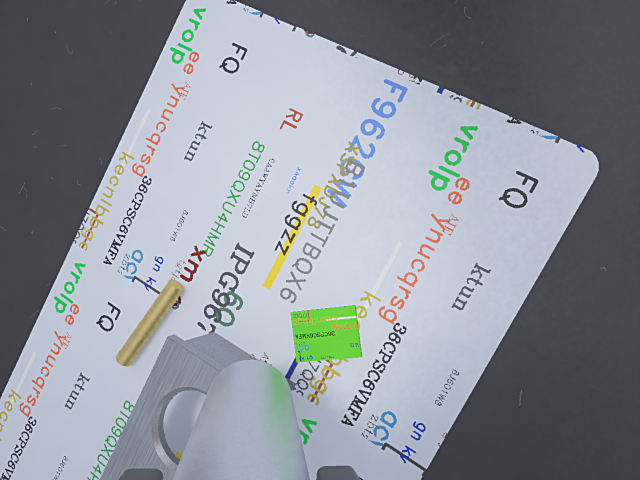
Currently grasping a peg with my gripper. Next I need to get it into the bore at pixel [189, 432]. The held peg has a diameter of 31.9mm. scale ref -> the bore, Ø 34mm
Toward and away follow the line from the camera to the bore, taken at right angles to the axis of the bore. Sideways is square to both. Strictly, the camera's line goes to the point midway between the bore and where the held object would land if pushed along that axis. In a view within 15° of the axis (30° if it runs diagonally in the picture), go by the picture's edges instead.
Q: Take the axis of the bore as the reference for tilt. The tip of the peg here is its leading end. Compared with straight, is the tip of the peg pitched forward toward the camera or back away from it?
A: The tip is pitched back away from the camera.
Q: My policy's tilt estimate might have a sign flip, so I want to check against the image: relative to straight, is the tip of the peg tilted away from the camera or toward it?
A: The tip is tilted away from the camera.
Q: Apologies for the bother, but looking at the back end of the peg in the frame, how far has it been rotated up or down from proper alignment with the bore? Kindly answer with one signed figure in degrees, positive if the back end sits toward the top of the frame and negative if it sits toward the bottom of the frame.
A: -13°
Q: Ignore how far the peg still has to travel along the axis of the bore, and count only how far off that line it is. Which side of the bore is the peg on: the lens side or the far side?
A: the lens side
